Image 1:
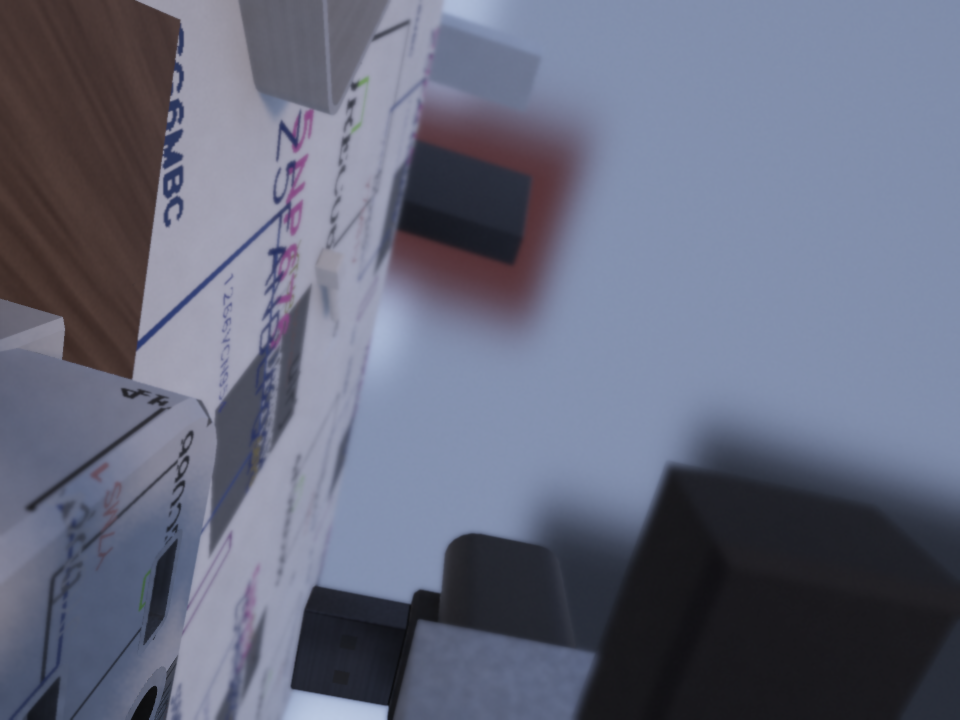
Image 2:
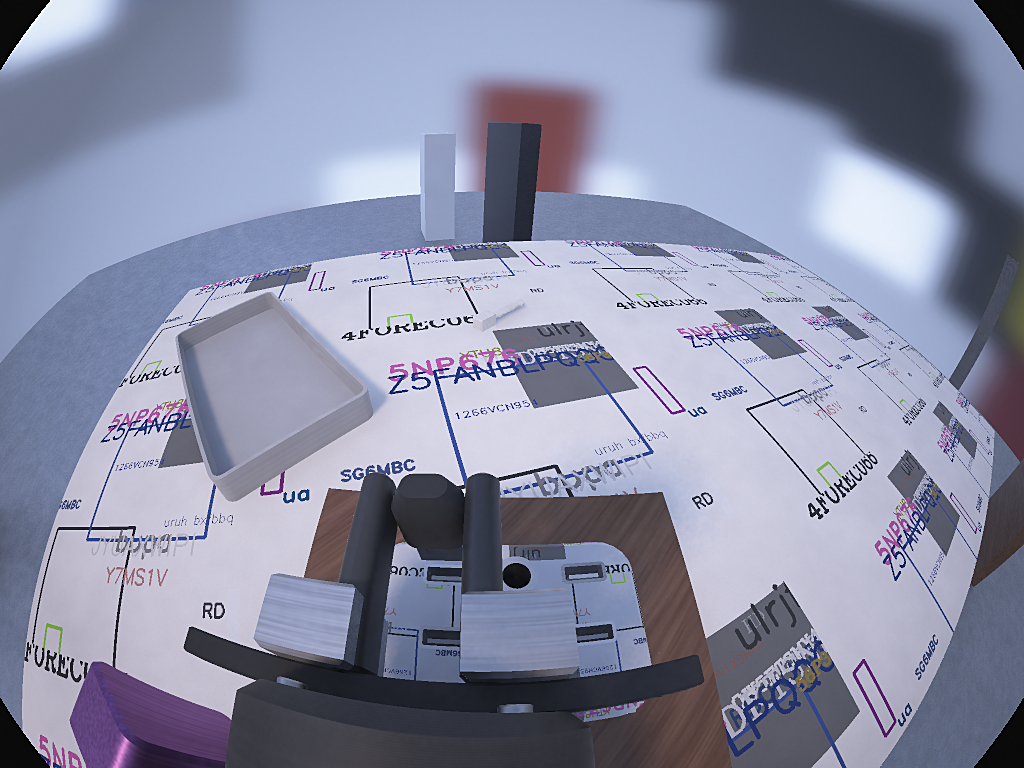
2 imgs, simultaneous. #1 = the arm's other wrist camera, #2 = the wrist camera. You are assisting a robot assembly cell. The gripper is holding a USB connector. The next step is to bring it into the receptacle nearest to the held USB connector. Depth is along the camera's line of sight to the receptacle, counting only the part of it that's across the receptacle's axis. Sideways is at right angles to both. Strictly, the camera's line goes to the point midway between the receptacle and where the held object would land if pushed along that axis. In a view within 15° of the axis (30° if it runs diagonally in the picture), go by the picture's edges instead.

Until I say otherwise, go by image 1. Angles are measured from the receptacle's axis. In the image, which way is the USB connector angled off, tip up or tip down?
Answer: Tip down
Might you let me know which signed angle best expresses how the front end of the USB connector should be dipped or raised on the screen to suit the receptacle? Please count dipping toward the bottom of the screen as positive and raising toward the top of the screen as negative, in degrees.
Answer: -4.1°
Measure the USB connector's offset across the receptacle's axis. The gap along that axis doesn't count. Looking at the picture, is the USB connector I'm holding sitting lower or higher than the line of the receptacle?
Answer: lower
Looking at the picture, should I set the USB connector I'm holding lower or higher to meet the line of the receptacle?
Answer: higher
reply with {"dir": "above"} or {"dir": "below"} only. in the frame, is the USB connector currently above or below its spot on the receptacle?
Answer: {"dir": "below"}
